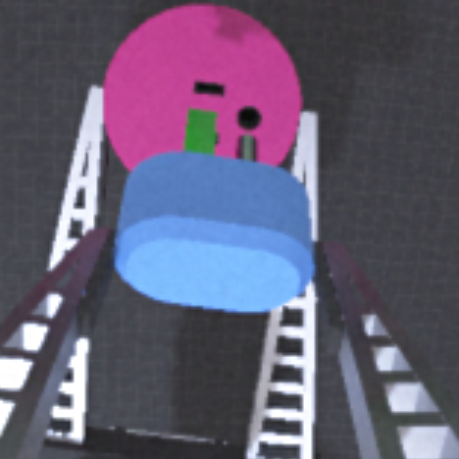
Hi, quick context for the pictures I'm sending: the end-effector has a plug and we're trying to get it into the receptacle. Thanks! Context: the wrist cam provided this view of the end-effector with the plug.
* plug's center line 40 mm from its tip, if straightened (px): (219, 169)
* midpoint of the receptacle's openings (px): (226, 115)
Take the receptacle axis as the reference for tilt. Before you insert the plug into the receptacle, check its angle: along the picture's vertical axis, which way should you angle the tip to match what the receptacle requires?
Down
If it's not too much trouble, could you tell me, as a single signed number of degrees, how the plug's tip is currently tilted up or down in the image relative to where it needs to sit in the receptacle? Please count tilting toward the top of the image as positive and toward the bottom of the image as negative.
+32°
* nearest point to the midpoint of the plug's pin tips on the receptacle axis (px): (226, 127)
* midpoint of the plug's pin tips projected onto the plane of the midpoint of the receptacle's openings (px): (221, 123)
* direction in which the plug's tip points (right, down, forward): [0.05, -0.75, 0.66]
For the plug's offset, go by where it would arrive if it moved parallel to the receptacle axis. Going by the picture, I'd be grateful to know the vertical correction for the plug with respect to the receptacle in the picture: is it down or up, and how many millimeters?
Up, 2.2 mm
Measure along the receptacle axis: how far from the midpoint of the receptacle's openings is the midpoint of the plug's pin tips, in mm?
Can't tell exactly from nearly end-on: about 23 to 42 mm. A side view would help.
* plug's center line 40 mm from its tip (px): (213, 277)
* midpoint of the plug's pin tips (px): (220, 137)
